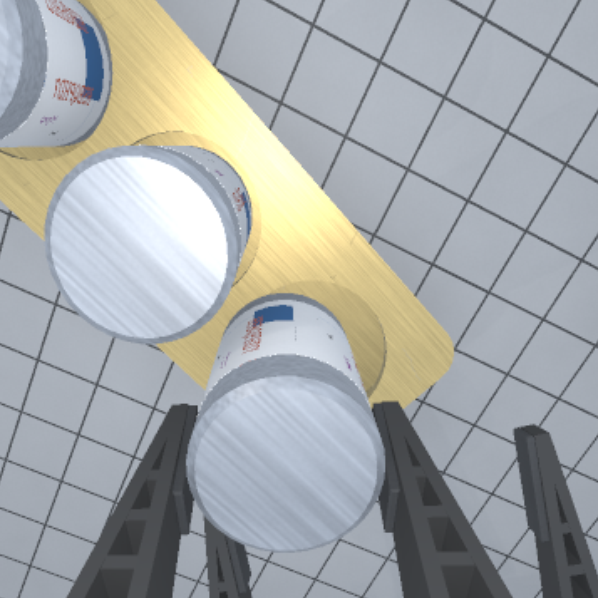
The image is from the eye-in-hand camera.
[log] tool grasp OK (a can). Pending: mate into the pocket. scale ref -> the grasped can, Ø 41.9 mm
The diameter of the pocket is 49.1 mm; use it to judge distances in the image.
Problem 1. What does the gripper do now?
Shift the can 9 mm right. Then push it straight in.
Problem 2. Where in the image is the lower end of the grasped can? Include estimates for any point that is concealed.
(284, 355)
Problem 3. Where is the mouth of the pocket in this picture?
(310, 356)
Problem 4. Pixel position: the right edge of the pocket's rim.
(386, 350)
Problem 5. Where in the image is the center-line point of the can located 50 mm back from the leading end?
(285, 416)
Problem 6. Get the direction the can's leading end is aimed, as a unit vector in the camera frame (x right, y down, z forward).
[0.01, -0.41, 0.91]
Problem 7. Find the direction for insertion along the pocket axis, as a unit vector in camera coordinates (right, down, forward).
[0.01, -0.41, 0.91]
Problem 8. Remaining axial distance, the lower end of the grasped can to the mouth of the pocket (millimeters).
0 mm
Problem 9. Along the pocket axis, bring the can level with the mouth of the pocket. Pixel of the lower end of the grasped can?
(284, 355)
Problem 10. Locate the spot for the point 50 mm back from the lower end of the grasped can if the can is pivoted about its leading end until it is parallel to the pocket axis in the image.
(285, 416)
